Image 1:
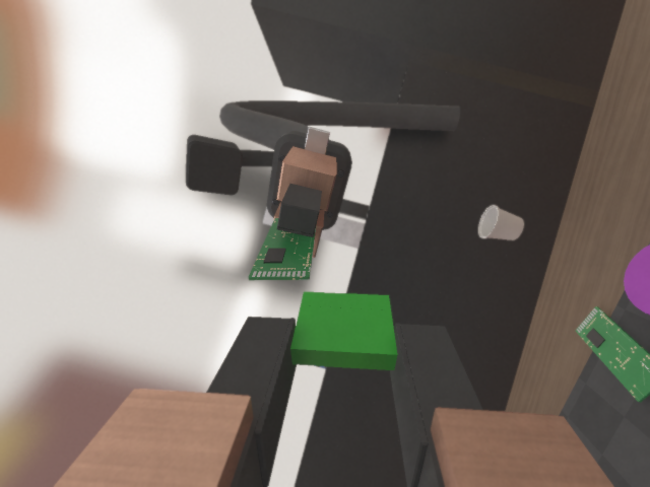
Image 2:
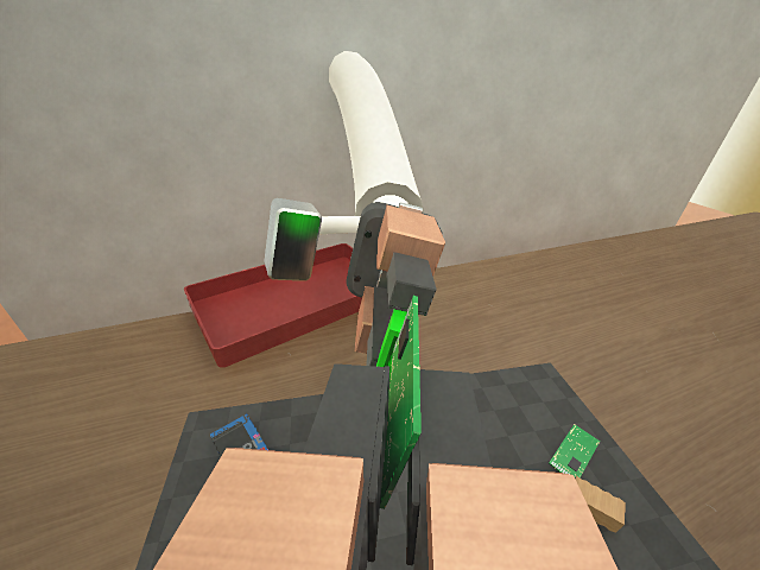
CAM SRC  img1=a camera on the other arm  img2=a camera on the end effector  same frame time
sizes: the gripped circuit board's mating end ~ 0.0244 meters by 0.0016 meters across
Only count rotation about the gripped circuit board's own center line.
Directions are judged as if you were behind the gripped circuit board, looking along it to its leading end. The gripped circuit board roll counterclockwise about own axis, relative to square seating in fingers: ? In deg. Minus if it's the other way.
-15
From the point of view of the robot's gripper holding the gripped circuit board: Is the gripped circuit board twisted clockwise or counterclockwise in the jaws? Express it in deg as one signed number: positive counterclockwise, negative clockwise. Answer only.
-15
